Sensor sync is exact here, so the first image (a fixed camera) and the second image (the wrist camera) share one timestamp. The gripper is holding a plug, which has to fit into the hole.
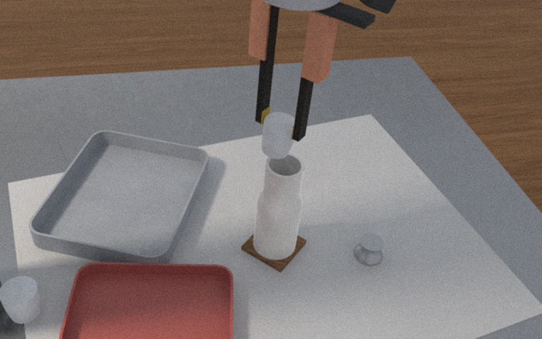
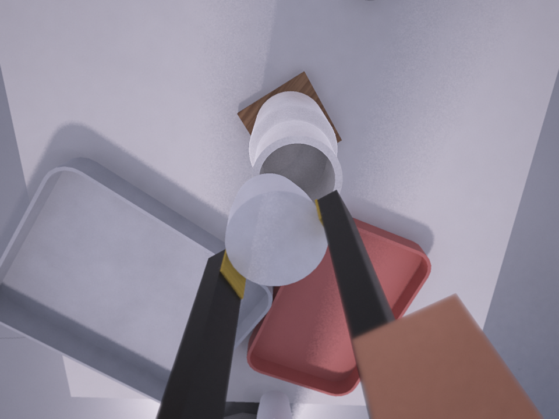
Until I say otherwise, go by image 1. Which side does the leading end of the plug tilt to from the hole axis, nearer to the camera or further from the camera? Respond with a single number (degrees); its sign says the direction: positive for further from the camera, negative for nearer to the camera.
4

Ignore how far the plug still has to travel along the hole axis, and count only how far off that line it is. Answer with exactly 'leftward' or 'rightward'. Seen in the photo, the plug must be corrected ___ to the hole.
rightward

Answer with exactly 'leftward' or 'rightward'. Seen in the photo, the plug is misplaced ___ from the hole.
leftward

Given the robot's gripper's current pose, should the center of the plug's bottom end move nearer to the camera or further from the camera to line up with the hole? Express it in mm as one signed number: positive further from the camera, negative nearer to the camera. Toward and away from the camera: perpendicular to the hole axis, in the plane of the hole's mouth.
-6.5

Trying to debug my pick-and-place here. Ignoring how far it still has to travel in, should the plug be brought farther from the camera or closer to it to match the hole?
Closer

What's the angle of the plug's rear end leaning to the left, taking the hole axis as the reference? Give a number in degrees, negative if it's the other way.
-6

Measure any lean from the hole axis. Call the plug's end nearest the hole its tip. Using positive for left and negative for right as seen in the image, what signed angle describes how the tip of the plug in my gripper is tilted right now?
6°
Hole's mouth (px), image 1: (285, 164)
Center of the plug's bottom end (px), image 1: (275, 149)
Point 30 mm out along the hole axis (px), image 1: (288, 139)
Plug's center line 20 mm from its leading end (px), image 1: (279, 133)
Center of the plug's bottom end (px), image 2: (268, 206)
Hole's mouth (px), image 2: (296, 181)
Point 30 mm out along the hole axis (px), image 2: (300, 209)
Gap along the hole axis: 12.0 mm
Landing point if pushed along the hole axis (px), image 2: (269, 195)
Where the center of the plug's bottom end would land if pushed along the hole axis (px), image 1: (274, 158)

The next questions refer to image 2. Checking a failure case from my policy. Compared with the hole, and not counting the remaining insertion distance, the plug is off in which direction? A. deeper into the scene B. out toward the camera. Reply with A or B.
A

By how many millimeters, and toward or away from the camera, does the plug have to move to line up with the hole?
5.9 mm toward the camera.
